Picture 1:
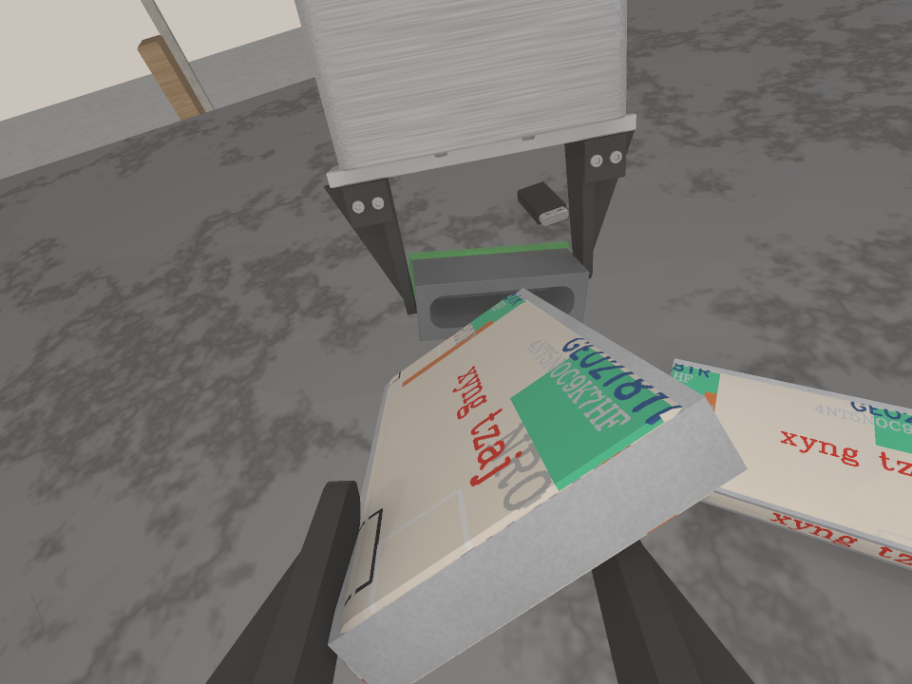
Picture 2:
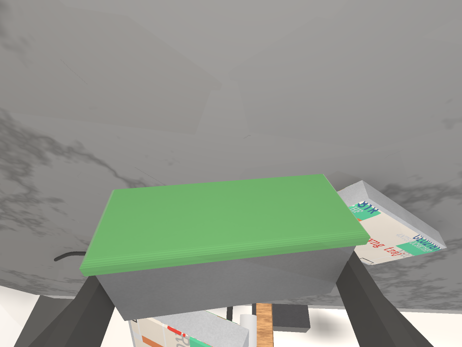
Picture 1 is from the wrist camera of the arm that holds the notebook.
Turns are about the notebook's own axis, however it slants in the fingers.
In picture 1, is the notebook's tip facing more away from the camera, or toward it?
Away
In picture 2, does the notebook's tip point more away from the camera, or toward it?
Toward
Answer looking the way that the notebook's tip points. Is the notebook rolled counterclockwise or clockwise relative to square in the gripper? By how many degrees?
Counterclockwise, 33 deg
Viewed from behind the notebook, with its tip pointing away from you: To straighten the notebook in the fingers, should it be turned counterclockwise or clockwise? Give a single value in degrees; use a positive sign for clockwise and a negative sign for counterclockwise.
33
